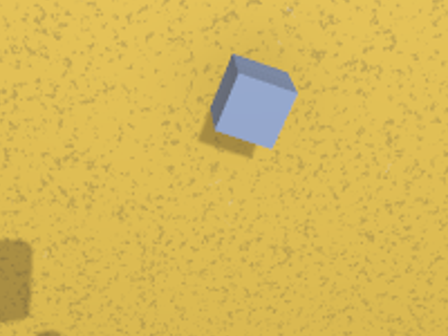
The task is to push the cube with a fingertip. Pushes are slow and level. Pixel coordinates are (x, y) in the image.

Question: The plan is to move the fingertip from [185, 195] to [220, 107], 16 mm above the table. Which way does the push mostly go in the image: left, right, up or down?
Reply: up

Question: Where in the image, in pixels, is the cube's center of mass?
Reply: [252, 100]

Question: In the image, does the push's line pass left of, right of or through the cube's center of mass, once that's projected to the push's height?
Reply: Left of it

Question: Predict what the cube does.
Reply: It slides, and turns clockwise by about 45° (seen from above).
